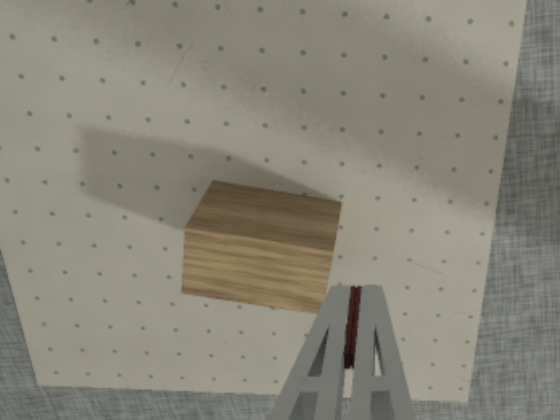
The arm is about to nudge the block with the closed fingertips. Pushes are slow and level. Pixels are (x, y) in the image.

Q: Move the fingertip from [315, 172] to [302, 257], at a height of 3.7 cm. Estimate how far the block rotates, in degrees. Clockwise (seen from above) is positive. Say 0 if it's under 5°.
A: 22

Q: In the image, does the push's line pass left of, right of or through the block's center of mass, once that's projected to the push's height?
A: Right of it
